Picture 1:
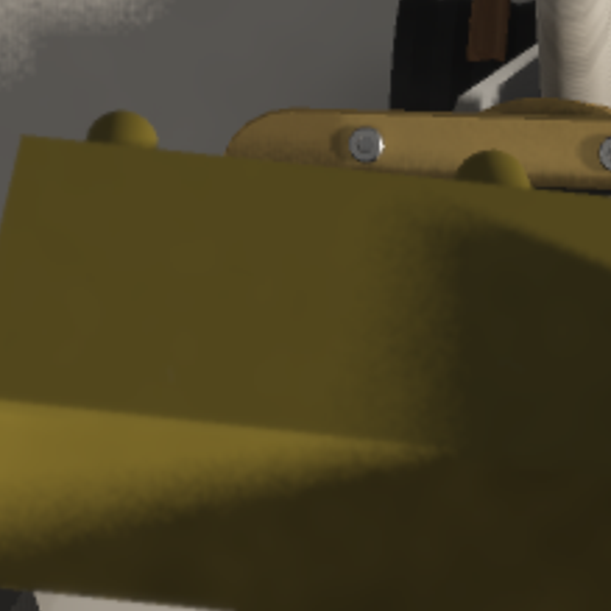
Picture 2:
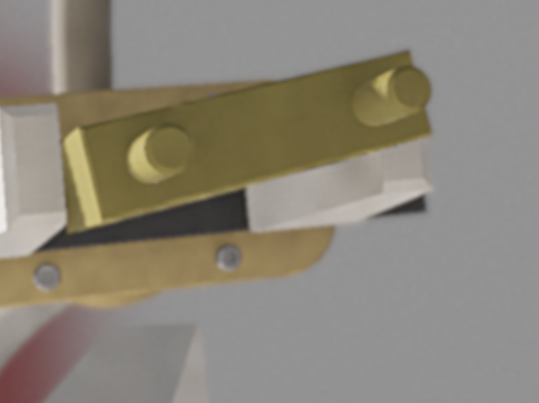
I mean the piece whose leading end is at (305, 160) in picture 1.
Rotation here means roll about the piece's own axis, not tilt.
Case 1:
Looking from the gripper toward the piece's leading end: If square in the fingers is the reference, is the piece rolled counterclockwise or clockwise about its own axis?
clockwise
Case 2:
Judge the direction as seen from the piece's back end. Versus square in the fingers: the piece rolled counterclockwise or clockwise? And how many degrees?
clockwise, 9°
